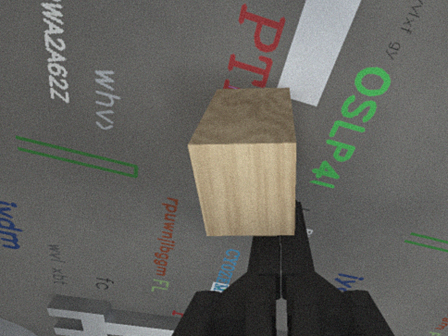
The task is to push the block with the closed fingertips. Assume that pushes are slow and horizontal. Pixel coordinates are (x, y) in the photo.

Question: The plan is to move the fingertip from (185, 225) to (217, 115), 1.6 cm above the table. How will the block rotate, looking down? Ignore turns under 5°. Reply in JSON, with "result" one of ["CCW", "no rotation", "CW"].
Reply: {"result": "CW"}
